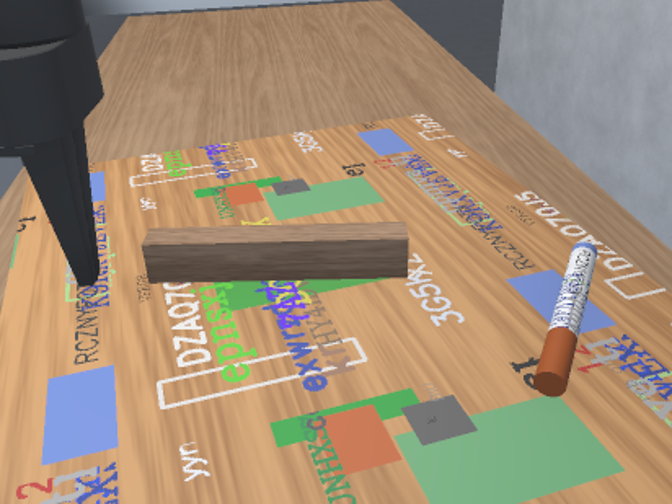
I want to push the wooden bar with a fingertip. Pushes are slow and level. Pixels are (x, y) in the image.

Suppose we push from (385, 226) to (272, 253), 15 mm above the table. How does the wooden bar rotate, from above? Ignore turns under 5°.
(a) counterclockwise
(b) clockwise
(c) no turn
b
